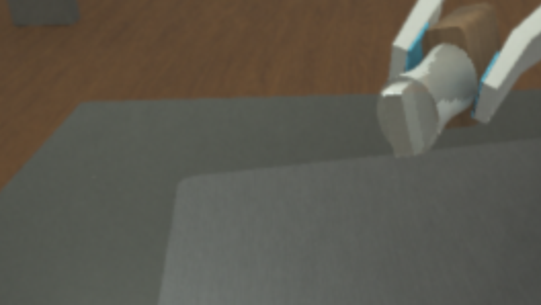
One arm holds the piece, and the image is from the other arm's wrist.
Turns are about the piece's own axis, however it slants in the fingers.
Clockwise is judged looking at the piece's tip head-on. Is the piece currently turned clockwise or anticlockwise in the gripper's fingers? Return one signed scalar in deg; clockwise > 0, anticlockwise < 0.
-30.6
